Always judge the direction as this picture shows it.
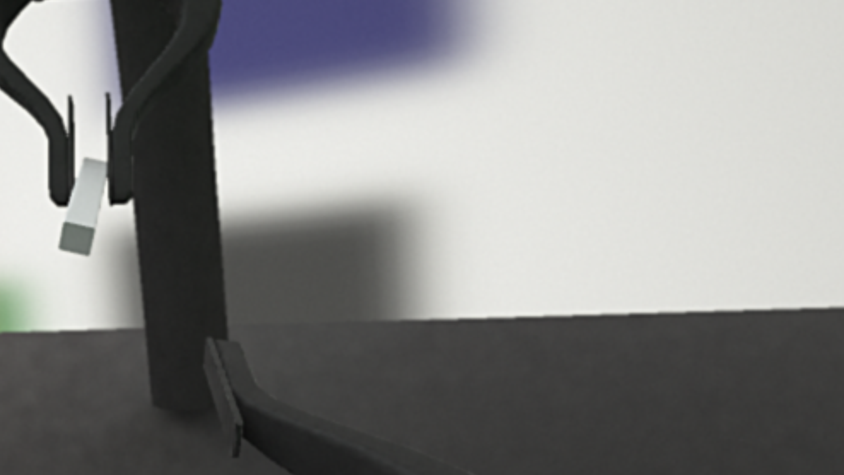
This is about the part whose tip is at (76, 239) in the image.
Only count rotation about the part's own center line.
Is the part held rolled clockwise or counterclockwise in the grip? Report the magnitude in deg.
15 deg clockwise

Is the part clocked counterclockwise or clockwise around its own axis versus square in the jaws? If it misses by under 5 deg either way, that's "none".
Clockwise
